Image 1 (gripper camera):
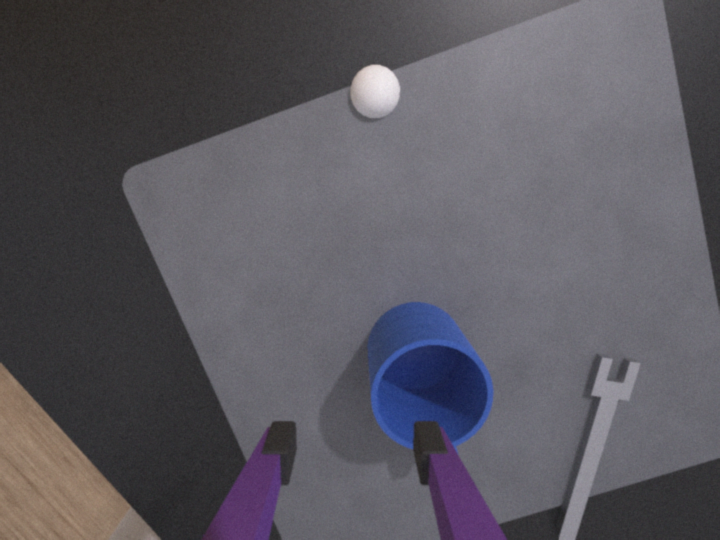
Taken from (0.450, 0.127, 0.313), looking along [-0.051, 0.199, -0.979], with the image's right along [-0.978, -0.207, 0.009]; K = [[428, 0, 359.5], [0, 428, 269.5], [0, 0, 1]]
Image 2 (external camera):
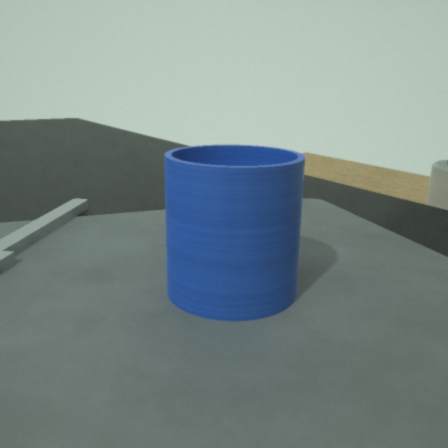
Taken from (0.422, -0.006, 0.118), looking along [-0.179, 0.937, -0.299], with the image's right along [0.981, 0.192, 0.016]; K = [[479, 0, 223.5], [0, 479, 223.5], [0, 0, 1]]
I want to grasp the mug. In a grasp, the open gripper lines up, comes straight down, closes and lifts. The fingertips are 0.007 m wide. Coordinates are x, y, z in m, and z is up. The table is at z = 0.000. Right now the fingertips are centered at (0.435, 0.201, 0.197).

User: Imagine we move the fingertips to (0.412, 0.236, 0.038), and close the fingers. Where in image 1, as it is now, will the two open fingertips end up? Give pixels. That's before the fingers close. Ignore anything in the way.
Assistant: (353, 350) and (404, 350)

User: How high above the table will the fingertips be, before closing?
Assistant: 0.038 m

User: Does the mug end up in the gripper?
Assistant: Yes

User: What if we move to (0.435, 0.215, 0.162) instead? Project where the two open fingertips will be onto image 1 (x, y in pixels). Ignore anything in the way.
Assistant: (302, 414) and (392, 414)

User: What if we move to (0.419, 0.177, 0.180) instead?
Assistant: (366, 349) and (471, 349)

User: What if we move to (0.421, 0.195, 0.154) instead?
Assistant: (348, 365) and (436, 366)

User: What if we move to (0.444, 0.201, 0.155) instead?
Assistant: (288, 369) and (376, 369)
